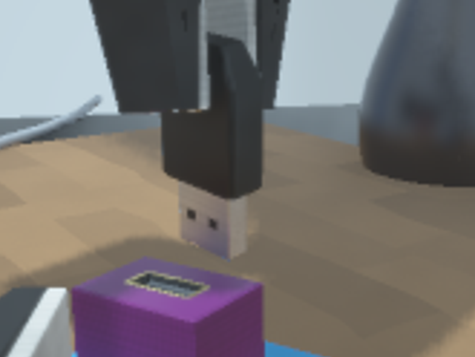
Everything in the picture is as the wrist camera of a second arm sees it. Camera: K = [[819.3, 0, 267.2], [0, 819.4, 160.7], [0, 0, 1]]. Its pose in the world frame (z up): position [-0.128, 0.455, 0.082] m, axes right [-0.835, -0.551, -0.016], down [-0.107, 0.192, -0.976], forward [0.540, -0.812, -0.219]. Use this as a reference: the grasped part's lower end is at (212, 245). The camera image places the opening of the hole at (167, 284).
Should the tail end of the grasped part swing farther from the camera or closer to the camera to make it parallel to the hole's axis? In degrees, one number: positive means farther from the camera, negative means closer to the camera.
10

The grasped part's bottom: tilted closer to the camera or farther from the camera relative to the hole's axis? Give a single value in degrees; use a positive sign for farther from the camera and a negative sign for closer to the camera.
10

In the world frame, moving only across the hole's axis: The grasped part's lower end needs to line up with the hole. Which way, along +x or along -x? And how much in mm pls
0.4 mm +x

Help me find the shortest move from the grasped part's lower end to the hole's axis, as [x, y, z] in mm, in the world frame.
[0.4, 11.7, 0.0]

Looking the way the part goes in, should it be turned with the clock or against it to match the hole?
Against it

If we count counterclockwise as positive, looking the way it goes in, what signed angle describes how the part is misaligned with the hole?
-9°

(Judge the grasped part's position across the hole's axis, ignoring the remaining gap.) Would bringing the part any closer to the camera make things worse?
No

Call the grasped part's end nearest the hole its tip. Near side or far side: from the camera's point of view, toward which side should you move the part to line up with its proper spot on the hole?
Near side

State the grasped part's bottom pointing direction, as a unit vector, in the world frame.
[0.12, -0.12, -0.99]

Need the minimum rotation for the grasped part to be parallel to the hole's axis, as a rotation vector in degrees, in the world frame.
[7, 7, 0]

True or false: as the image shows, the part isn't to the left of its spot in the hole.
True

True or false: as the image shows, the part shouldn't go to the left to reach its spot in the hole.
False

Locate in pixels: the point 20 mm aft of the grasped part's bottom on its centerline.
(210, 135)

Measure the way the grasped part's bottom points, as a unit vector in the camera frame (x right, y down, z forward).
[-0.01, 0.93, 0.38]

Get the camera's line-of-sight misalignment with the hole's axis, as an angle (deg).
69

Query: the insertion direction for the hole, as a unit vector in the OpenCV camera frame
[0.02, 0.98, 0.22]

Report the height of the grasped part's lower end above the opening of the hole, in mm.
3.4

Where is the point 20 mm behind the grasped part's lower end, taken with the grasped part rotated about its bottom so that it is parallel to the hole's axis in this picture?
(208, 130)

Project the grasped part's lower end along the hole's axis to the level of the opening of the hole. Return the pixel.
(213, 263)

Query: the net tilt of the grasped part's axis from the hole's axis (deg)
10
